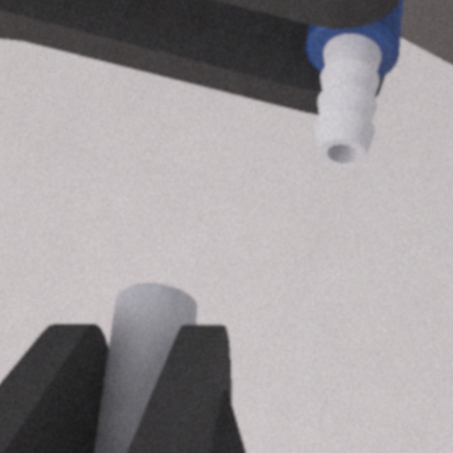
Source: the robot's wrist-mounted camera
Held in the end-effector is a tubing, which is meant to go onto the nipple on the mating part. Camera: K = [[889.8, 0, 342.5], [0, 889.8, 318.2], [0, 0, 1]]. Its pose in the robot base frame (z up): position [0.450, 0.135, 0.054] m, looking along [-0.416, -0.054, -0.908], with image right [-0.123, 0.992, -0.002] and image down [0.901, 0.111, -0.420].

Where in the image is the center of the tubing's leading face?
x=157, y=302
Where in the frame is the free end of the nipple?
x=342, y=153
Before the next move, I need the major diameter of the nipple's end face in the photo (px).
48 px
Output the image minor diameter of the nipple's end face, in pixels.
29 px
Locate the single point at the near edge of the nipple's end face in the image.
x=346, y=139
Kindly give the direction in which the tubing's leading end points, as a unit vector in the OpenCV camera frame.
[0.00, -0.88, 0.47]
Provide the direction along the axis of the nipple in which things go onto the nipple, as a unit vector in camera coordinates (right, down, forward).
[0.08, -0.89, 0.44]
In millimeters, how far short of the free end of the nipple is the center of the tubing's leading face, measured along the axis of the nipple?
14 mm
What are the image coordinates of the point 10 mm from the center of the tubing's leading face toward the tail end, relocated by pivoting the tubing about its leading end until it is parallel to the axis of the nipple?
x=142, y=376
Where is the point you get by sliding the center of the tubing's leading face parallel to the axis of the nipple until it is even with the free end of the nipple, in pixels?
x=175, y=210
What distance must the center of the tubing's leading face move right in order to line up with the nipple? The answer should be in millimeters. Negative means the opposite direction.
+19
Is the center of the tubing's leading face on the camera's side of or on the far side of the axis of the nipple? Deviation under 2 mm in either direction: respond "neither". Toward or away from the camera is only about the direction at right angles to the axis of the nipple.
Far side
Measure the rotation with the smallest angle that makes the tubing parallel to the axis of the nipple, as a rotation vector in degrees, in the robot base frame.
[0, 2, -5]
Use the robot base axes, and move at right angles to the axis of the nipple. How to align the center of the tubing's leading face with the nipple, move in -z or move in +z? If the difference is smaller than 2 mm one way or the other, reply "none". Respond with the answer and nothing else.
+z
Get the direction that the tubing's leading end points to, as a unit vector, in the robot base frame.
[-0.99, -0.12, -0.06]
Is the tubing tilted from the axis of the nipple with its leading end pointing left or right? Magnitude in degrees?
Left, 4 degrees
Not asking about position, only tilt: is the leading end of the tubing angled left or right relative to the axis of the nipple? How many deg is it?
Left, 4 degrees
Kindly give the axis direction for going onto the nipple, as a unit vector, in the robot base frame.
[-1.00, -0.04, -0.03]
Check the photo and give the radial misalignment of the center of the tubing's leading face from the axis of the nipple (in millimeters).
26 mm
